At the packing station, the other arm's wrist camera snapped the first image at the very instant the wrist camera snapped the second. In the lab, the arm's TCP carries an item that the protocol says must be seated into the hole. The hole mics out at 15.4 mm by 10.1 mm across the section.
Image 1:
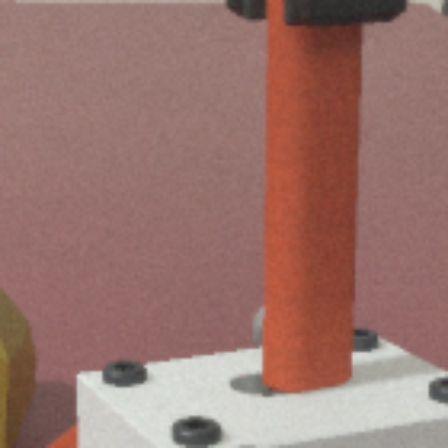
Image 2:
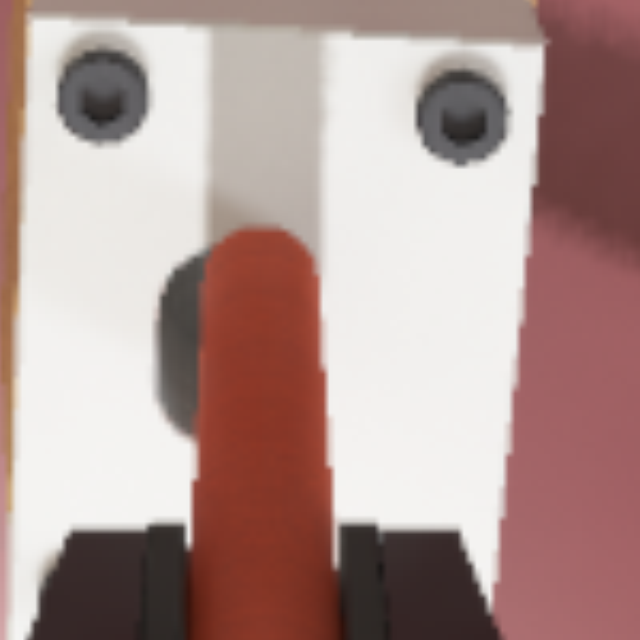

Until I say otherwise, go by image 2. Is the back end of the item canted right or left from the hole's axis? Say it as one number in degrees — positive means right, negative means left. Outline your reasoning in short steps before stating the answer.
Tip at (261, 312)
30 mm back along its center line: (262, 479)
If it were straight, that would be at (262, 479)
The difference has a component of 0.0 px left
At about 16.19 px/mm, that's 0.0 / 16.19 = 0.0 mm
Its back end leans asin(0.0 / 30) = 0° that way
=> 0
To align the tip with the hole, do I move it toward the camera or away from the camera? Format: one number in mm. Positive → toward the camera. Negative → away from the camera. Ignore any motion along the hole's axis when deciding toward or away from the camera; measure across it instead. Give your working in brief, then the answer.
Image 2: tip at (261, 312), hole at (227, 348)
Image 1: tip at (307, 381), hole at (281, 380)
Let g be the gap along the axis, d the offset away from image 2's camera, and s the offset to the right in image 2
s ≈ 2.4 mm
In image 2 it looks -2.6 mm out along the axis: 0.35 g + 0.93 d - 0.02 s = -2.6
In image 1 it looks -0.1 mm out along the axis: 0.94 g - 0.17 d - 0.29 s = -0.1
Solving: g = 0.1 mm, d = -2.8 mm
=> -2.8
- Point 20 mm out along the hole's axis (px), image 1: (283, 246)
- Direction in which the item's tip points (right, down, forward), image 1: [0.03, 0.96, 0.27]
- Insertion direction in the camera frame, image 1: [0.03, 0.96, 0.27]
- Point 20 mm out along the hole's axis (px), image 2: (224, 456)
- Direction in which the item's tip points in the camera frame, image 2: [0.00, -0.30, 0.95]
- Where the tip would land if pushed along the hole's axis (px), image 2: (261, 312)
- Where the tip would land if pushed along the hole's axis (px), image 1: (307, 382)
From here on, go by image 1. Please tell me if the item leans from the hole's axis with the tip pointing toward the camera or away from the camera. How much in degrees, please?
0°
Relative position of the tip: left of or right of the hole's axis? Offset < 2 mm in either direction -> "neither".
Right
